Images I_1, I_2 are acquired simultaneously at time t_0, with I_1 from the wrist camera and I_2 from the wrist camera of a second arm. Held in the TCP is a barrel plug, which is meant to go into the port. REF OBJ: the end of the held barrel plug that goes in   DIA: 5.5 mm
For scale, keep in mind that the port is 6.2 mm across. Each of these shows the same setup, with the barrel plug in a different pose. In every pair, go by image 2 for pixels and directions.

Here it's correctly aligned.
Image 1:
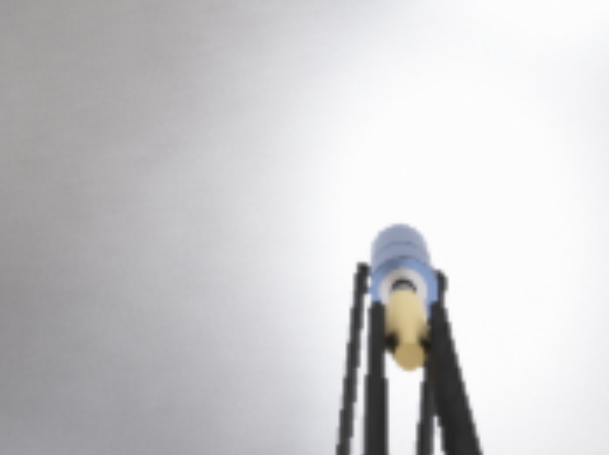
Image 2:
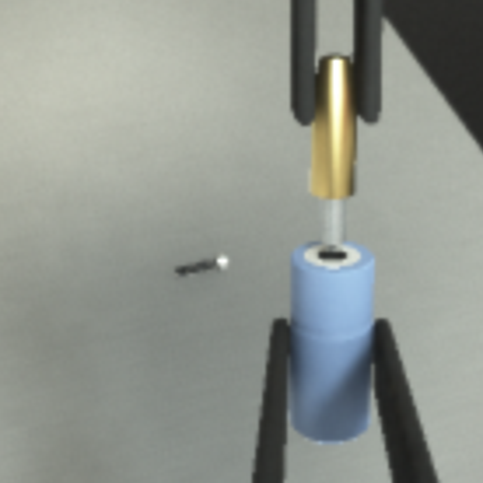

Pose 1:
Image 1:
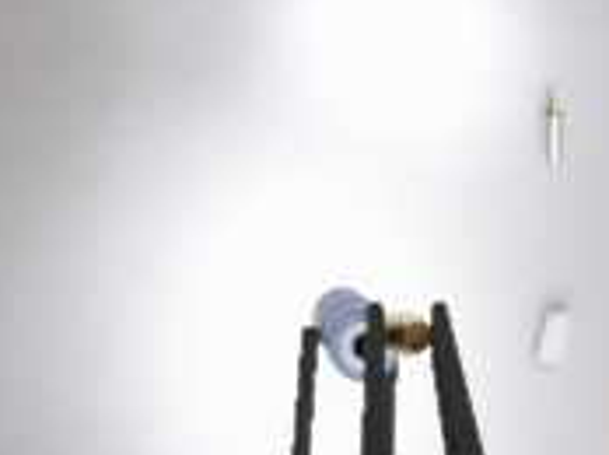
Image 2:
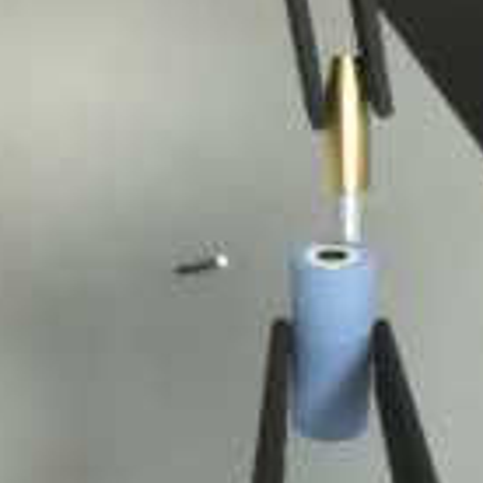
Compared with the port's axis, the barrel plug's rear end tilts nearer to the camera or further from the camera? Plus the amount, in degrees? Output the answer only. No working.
10° further

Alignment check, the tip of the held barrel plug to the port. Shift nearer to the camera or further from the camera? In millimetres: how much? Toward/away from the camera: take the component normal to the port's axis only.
4.1 mm nearer

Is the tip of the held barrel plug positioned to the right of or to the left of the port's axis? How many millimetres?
3.3 mm right
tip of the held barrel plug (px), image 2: (348, 241)

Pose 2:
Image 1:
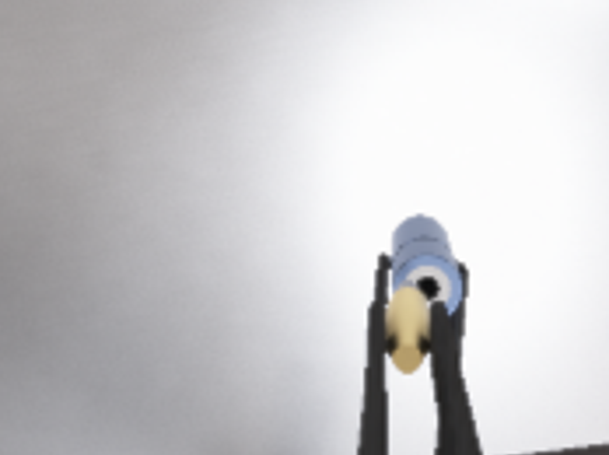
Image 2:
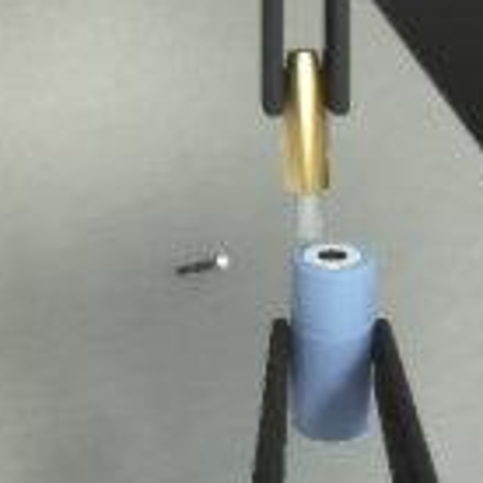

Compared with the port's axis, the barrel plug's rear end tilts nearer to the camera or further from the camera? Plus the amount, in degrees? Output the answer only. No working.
1° further

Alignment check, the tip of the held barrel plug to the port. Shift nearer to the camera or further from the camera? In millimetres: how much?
0.3 mm nearer

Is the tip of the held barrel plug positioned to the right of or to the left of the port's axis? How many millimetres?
4.9 mm left
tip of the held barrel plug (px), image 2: (308, 238)
